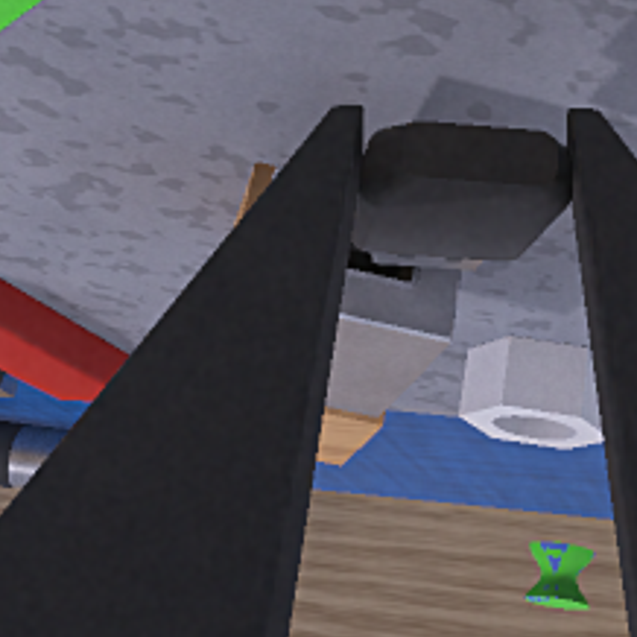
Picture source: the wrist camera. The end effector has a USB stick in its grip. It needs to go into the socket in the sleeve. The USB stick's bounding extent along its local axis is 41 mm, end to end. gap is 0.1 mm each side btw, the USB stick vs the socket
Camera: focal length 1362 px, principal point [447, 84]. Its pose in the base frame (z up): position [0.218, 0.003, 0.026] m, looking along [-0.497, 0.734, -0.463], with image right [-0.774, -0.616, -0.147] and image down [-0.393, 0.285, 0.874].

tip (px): [425, 247]
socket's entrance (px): [363, 252]
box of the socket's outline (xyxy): [308, 221, 418, 283]
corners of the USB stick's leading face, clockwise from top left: [374, 224], [477, 232], [476, 271], [371, 263]
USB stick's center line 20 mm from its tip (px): [448, 208]
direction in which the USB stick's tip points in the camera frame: [-0.13, 0.31, 0.94]
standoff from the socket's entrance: 3.2 mm
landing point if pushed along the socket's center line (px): [418, 256]
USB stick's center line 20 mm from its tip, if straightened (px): [471, 185]
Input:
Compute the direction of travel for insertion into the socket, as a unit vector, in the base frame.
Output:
[-0.41, 0.91, 0.00]
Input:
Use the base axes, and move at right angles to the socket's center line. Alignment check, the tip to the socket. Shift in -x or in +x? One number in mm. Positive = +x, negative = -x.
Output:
5.9
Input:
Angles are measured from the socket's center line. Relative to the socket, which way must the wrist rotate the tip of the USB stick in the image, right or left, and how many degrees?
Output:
Left, 7 degrees
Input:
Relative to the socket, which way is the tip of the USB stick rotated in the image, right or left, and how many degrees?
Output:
Right, 7 degrees
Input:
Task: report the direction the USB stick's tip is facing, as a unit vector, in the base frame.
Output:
[-0.49, 0.86, -0.15]
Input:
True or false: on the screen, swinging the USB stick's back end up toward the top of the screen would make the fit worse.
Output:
False
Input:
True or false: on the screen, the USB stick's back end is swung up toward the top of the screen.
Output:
False
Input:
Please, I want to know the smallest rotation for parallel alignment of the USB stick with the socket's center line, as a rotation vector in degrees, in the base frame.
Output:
[8, 3, -6]
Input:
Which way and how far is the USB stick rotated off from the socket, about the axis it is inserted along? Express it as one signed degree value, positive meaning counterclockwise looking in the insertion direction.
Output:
+8°
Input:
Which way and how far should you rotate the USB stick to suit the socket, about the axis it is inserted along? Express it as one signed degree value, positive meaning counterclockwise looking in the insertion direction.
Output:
-8°
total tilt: 10°
